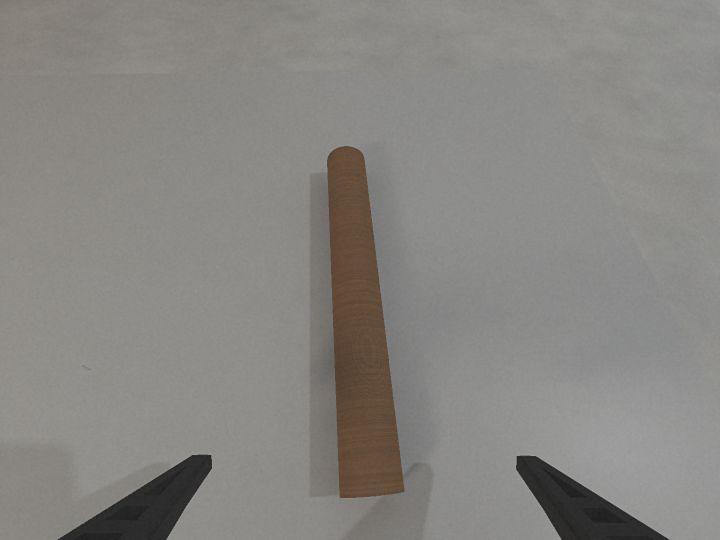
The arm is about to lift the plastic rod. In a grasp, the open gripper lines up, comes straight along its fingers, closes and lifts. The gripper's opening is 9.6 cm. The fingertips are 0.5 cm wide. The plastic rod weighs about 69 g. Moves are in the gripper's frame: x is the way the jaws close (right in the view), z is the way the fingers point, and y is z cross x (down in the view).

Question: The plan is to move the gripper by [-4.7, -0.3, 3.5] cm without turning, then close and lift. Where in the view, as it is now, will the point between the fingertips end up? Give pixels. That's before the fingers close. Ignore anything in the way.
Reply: [252, 402]

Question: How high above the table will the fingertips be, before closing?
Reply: 1.0 cm

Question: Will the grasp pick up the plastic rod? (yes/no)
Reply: no
